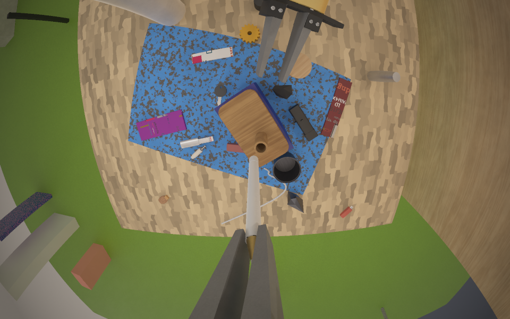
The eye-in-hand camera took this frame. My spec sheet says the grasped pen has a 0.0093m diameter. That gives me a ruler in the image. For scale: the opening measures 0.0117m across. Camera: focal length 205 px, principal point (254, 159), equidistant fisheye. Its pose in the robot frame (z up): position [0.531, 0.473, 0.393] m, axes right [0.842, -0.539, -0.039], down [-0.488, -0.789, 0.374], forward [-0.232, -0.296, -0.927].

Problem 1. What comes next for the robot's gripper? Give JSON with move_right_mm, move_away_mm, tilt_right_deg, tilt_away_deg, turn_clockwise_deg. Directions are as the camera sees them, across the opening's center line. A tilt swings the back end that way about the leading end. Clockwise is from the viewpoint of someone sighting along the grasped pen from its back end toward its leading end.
{"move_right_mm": 6.8, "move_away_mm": -2.6, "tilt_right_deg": -3, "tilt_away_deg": -1, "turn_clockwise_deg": 0}

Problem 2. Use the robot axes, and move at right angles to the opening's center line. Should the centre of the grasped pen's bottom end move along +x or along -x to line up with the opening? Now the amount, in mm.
+x, 7 mm

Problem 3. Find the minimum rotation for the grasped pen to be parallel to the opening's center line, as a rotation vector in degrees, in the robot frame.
[-3, -1, 0]

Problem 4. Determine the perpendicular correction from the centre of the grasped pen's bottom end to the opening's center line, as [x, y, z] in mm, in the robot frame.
[7.0, -2.0, 0.0]

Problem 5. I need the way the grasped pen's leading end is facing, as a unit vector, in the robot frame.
[-0.02, 0.04, -1.00]

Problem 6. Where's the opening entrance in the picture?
(260, 148)

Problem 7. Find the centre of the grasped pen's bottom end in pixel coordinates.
(253, 159)

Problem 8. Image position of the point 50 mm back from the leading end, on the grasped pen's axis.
(253, 184)

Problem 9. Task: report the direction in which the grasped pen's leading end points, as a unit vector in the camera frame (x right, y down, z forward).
[0.00, -0.40, 0.92]

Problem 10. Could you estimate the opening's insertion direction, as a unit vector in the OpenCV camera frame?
[0.04, -0.37, 0.93]

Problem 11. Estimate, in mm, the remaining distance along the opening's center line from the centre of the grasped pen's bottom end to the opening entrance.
Unclear at this size: about 25 to 50 mm. A closer look would settle it.

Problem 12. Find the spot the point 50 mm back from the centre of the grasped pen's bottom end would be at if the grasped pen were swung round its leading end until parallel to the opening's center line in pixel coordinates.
(251, 182)
